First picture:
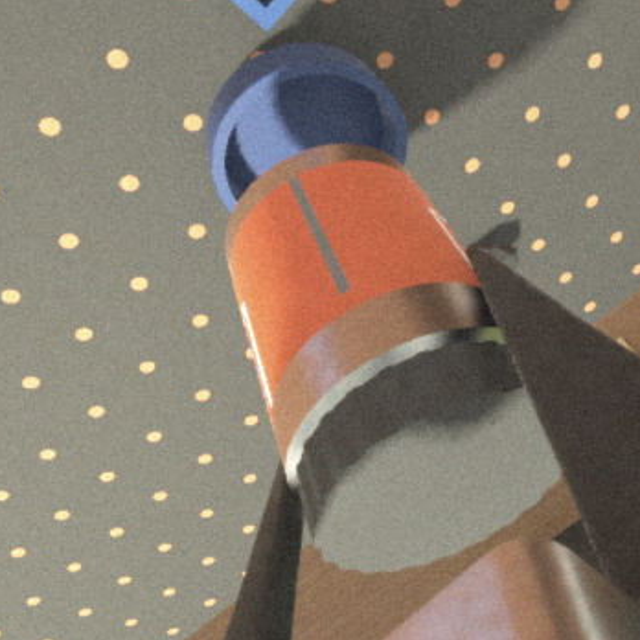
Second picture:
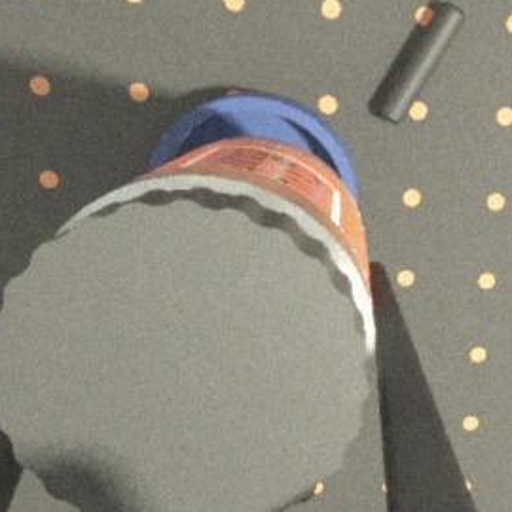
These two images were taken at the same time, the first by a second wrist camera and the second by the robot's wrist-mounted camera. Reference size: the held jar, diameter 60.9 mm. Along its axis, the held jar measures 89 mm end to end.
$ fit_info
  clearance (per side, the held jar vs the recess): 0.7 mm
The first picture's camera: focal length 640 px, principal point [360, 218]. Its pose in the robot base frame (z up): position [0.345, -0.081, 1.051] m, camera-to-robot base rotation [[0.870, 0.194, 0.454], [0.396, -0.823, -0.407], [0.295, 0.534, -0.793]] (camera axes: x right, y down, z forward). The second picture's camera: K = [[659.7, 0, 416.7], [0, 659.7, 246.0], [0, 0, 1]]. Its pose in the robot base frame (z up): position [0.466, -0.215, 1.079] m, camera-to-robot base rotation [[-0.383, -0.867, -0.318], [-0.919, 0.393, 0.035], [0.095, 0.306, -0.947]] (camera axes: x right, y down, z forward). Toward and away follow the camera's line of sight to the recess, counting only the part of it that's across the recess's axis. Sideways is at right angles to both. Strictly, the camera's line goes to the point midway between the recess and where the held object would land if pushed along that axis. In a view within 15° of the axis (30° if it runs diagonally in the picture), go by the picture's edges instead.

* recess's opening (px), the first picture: [314, 159]
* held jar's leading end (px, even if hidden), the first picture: [325, 229]
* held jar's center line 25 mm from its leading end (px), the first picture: [351, 282]
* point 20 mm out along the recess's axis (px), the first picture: [328, 187]
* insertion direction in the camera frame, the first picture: [-0.29, -0.53, 0.79]
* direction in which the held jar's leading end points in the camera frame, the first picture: [-0.33, -0.57, 0.76]
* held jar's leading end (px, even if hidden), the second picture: [257, 243]
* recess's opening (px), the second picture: [253, 202]
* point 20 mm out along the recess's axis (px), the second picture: [244, 218]
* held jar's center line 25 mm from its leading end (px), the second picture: [244, 267]
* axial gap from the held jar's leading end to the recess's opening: 39.3 mm
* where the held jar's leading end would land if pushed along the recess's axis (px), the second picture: [272, 208]
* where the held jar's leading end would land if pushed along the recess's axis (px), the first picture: [297, 168]
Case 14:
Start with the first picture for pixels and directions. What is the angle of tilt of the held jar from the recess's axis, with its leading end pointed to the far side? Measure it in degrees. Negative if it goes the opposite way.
-3
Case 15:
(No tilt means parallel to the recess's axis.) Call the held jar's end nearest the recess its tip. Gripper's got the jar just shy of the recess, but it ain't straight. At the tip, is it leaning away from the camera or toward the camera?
Toward
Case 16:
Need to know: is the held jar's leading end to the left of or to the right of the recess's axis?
left
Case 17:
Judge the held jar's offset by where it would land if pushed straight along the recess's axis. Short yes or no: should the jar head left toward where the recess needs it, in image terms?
No
